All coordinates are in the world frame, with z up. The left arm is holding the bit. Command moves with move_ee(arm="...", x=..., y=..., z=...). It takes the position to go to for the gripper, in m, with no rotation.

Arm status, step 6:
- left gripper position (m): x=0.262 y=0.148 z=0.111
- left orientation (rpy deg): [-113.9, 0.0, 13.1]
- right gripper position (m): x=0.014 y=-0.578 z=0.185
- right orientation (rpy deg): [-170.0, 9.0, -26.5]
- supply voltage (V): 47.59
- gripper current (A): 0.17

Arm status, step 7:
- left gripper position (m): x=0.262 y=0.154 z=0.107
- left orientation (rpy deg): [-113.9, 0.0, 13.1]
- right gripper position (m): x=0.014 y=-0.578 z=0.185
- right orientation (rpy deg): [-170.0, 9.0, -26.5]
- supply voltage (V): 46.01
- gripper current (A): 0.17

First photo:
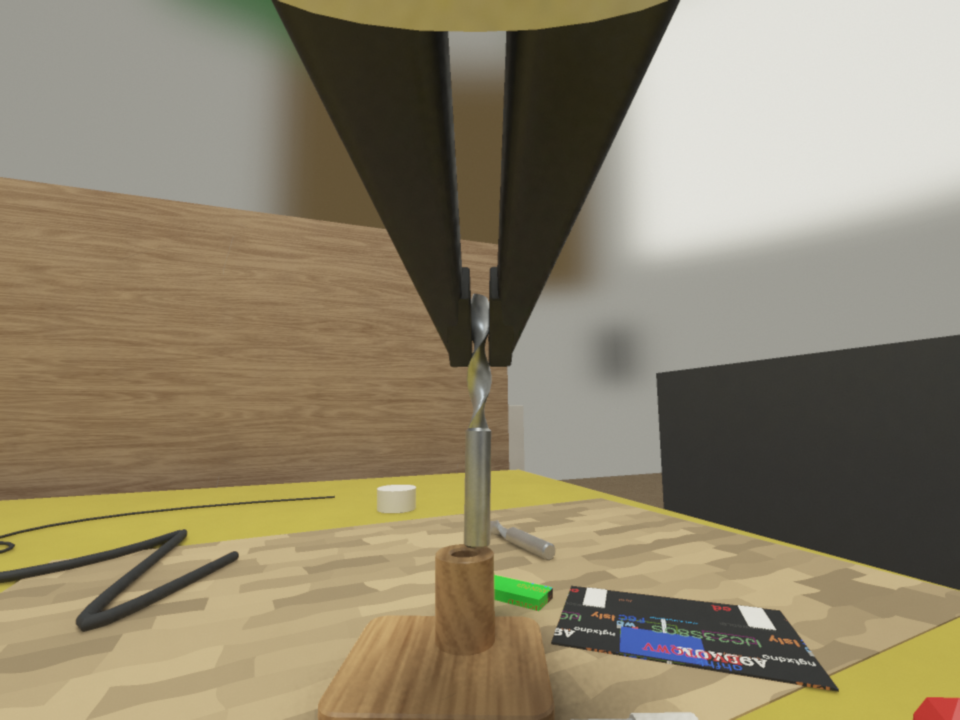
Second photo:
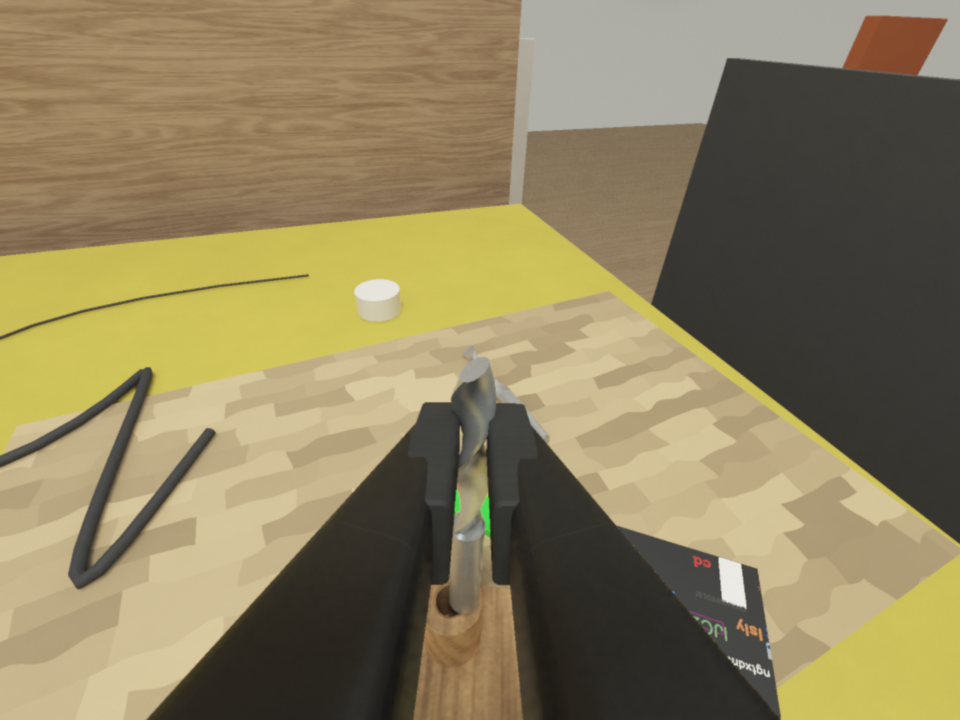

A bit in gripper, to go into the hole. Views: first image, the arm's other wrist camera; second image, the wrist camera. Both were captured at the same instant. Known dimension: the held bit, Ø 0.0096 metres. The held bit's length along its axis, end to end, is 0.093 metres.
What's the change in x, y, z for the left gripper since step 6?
x=0.000 y=0.006 z=-0.004
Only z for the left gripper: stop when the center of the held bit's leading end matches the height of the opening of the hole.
move_ee(arm="left", x=0.262, y=0.154, z=0.105)
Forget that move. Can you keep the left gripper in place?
move_ee(arm="left", x=0.262, y=0.154, z=0.107)
